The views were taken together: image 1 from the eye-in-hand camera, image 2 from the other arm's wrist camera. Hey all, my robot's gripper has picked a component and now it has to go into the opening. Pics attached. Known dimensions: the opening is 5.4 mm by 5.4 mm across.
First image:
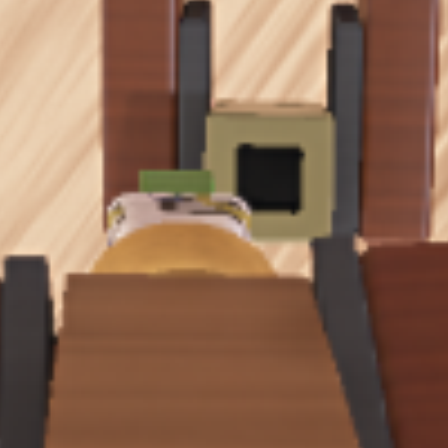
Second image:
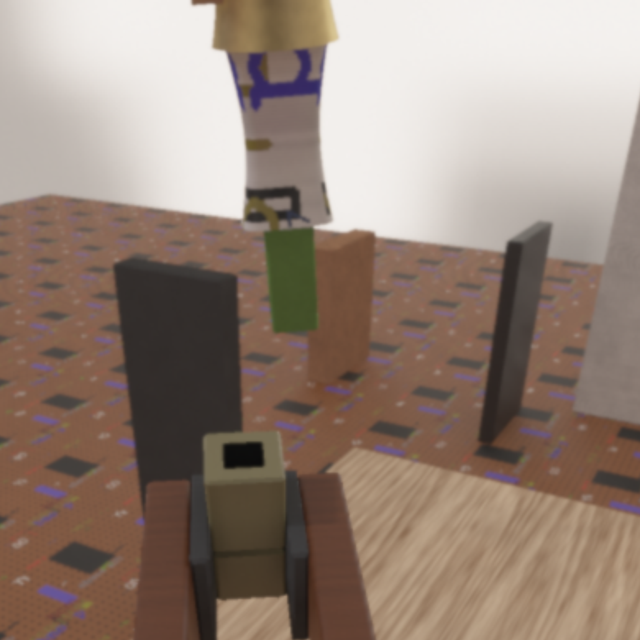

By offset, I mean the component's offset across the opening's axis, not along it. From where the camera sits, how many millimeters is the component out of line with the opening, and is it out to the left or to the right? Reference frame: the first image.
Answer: 6.7 mm, to the left
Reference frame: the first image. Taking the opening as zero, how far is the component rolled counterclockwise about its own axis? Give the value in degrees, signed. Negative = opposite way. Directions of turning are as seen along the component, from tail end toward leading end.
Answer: 0
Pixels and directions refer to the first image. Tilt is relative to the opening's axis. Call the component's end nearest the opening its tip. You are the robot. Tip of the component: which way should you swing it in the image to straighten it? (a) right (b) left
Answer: a
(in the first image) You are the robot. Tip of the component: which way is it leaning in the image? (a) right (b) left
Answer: b
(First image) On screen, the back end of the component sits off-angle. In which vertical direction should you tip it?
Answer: Up
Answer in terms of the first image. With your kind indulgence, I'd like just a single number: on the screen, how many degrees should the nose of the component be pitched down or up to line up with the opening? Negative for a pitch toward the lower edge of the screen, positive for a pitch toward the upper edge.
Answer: -7°
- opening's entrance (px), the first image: [269, 179]
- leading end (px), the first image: [176, 205]
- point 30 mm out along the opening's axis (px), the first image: [270, 215]
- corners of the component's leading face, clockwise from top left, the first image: [140, 168], [213, 169], [212, 241], [140, 239]
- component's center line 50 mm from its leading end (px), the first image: [192, 416]
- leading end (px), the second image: [294, 322]
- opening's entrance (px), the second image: [243, 455]
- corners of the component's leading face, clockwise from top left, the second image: [270, 315], [314, 311], [319, 330], [273, 334]
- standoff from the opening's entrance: 18.4 mm
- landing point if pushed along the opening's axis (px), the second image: [294, 449]
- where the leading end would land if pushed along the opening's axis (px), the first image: [185, 183]
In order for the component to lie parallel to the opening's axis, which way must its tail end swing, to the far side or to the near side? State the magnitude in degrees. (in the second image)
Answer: near side, 7°
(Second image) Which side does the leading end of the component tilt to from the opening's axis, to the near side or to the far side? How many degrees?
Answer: near side, 7°
